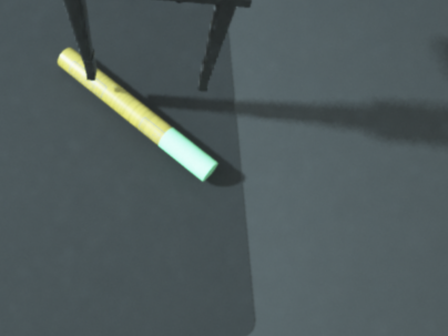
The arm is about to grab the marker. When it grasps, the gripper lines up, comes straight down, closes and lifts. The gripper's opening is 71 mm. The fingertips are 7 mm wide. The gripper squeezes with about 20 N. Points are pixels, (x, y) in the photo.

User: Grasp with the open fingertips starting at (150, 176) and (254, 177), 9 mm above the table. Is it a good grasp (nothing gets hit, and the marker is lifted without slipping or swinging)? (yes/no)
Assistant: no
